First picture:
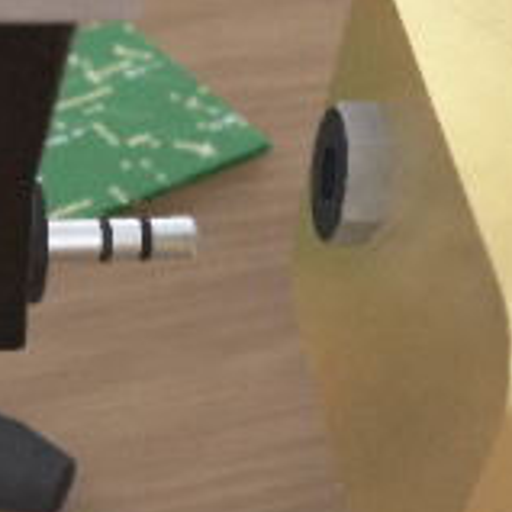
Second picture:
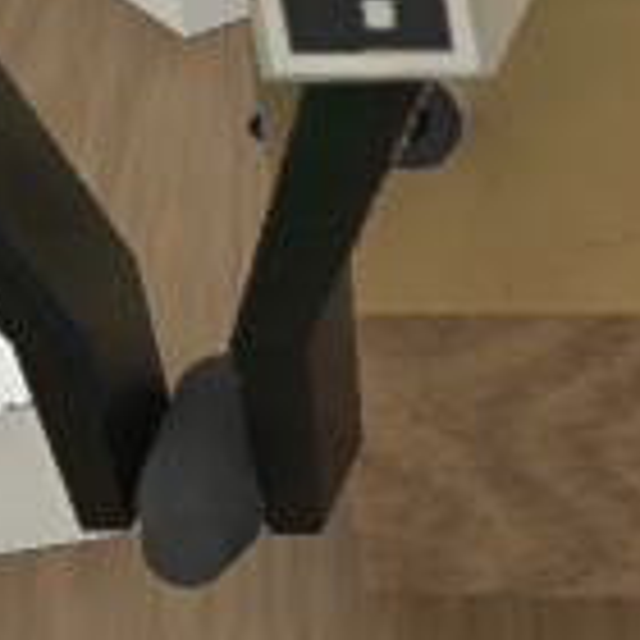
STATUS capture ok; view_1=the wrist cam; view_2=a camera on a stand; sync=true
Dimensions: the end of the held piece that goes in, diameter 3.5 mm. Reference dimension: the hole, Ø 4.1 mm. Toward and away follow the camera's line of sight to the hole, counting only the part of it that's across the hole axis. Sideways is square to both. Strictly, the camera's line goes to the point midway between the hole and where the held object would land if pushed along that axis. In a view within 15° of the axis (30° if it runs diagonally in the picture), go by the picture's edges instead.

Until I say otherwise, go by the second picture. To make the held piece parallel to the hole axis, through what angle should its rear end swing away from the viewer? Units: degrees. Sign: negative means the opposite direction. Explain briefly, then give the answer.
If it were straight, the held piece would be seen about 34° from end-on
It's seen about 29° from end-on
Its rear end leans 34 - 29 = 5° toward the viewer, so its leading end points away from the viewer
Answer: 5

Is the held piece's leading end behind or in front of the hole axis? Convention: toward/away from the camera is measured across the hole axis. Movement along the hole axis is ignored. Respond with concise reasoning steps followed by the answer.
The second picture: leading end at [261, 330], hole at [407, 120]
The first picture: leading end at [194, 238], hole at [328, 174]
Let g be the gap along the axis, d the offset away from the second picture's camera, and s the offset to the right in the second picture
s ≈ -3.8 mm
In the second picture it looks 21.6 mm out along the axis: 0.5 g + 0.87 d + 0.01 s = 21.6
In the first picture it looks 11.0 mm out along the axis: 0.96 g + 0.25 d - 0.11 s = 11.0
Solving: g = 5.3 mm, d = 21.8 mm
Answer: behind

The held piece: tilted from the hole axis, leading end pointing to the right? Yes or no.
no

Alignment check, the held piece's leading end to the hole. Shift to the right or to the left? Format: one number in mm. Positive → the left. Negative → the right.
-3.8
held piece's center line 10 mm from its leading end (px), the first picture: [81, 241]
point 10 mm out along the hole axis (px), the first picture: [191, 175]
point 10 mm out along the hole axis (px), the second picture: [382, 176]
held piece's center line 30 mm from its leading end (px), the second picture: [200, 505]
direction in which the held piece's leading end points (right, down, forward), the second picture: [0.09, -0.58, 0.81]
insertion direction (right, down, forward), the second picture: [0.17, -0.62, 0.77]
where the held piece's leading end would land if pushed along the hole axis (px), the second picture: [275, 299]
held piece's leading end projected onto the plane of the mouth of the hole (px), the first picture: [254, 237]
